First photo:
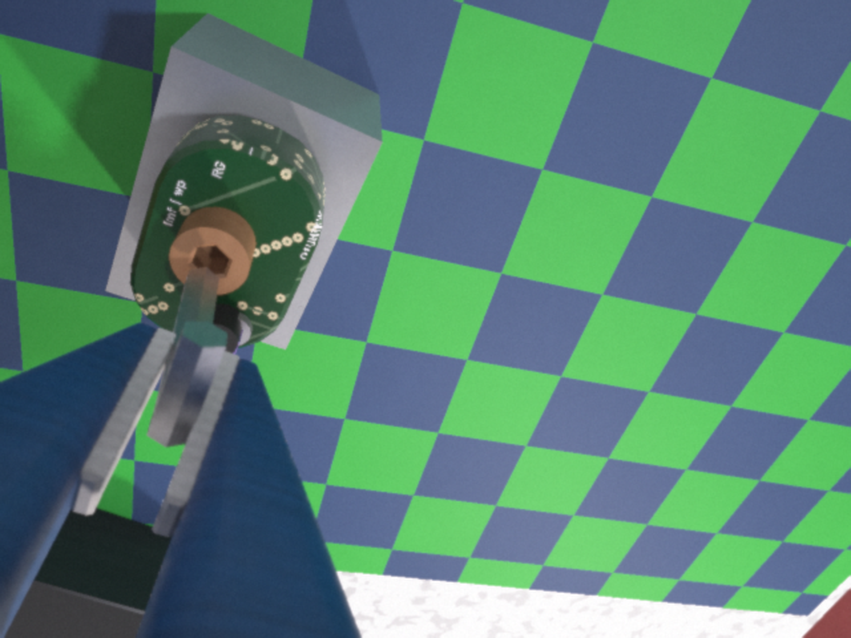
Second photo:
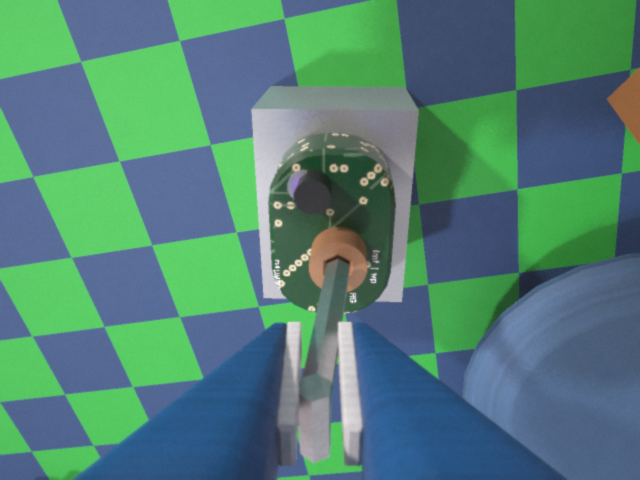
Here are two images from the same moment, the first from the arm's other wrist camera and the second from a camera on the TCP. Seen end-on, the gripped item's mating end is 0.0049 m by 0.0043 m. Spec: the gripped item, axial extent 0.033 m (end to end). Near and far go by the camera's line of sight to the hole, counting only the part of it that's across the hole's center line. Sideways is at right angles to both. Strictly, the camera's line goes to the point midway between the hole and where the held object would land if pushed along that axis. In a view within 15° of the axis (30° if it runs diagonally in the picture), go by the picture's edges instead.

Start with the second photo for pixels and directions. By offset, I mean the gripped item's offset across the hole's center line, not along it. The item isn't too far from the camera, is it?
No, it isn't.

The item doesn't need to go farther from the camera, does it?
Yes, it does.

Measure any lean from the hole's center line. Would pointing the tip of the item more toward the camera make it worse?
Yes

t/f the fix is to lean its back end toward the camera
true
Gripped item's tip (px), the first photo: [202, 280]
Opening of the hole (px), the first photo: [209, 262]
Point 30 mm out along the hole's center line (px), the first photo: [157, 395]
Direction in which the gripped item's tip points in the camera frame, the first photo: [-0.20, -0.52, 0.83]
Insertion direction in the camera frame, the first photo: [-0.08, -0.57, 0.82]
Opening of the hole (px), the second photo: [337, 268]
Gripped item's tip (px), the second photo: [338, 268]
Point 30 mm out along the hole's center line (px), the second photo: [333, 374]
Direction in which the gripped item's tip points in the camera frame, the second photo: [0.14, -0.53, 0.84]
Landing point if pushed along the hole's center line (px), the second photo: [338, 261]
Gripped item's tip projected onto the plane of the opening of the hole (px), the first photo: [206, 270]

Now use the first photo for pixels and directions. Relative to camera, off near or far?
Far

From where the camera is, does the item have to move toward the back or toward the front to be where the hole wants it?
front
